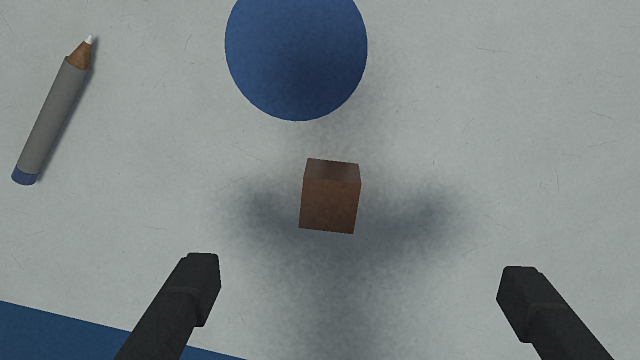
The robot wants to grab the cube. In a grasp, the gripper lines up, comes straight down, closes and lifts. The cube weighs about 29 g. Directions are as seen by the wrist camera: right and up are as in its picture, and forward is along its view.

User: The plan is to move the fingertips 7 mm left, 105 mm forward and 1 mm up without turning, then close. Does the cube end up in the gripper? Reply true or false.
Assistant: false
